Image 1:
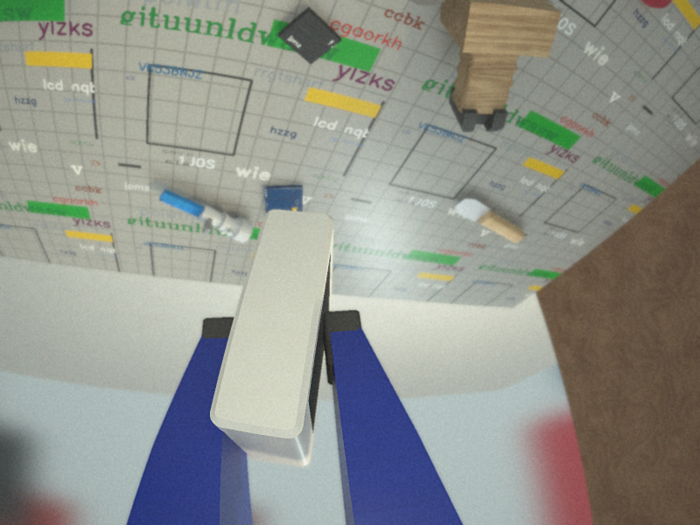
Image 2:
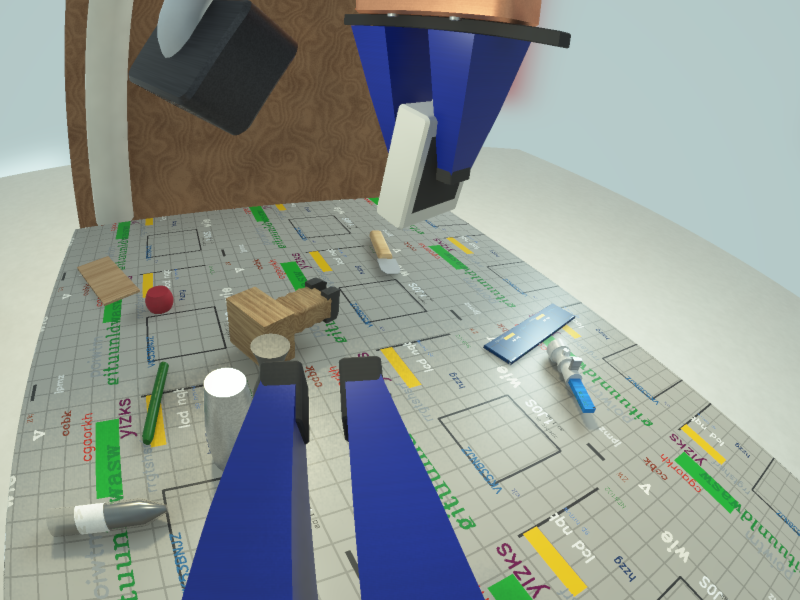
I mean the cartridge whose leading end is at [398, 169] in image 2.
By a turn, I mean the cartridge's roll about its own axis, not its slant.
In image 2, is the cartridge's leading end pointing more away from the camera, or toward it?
toward
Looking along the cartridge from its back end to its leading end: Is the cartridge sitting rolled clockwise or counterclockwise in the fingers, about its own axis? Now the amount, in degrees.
counterclockwise, 12°
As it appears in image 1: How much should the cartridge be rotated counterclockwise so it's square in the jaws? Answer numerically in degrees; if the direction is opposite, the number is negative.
+12
